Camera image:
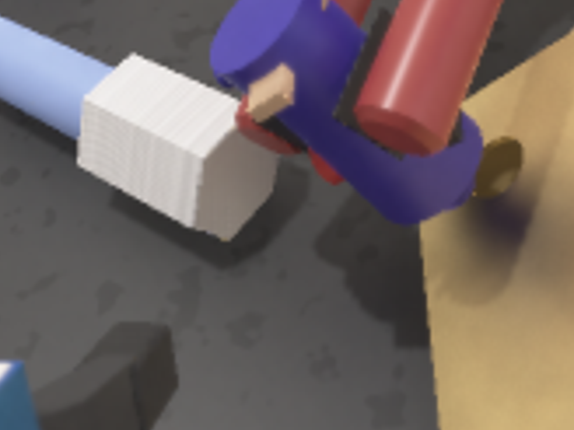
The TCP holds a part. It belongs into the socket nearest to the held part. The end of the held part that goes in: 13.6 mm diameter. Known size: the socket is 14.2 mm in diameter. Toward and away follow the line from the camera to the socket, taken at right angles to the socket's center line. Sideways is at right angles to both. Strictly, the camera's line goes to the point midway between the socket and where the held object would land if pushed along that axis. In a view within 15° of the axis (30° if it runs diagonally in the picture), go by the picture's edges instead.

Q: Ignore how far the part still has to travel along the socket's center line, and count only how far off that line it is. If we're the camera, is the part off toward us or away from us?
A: away from us
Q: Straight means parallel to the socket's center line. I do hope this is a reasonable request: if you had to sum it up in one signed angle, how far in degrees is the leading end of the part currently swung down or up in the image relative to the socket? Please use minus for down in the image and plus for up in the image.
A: -5.0°
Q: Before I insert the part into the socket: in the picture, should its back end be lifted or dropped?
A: Dropped
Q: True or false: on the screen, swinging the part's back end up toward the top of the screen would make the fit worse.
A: True
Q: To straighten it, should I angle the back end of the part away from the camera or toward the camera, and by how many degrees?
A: Away from the camera, 2.2 degrees
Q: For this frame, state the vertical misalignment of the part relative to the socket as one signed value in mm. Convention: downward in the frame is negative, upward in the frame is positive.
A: -9 mm
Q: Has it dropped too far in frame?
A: Yes
